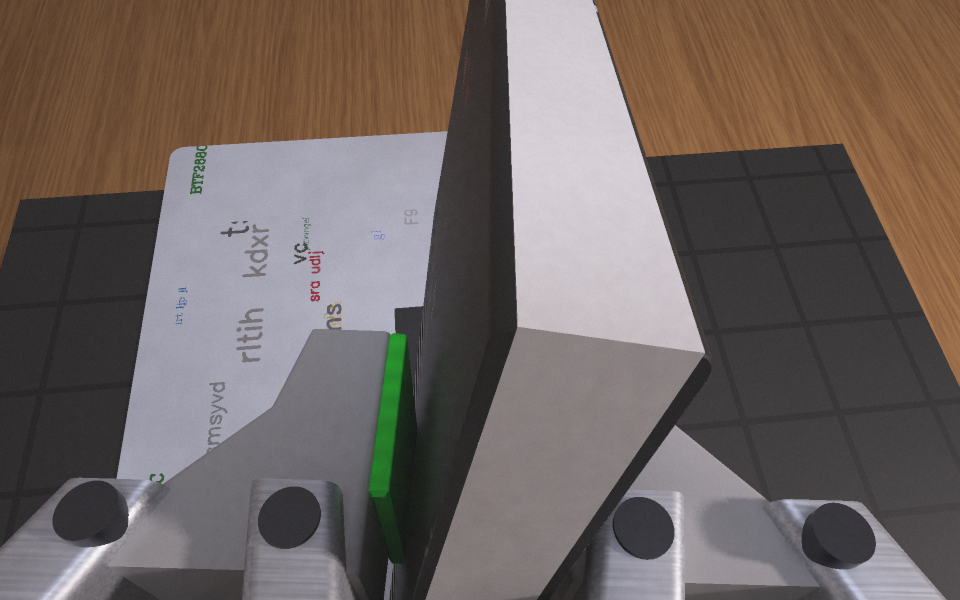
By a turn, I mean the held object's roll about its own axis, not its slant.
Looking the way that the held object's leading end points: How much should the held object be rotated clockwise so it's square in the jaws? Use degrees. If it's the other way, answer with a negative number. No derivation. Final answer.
-9
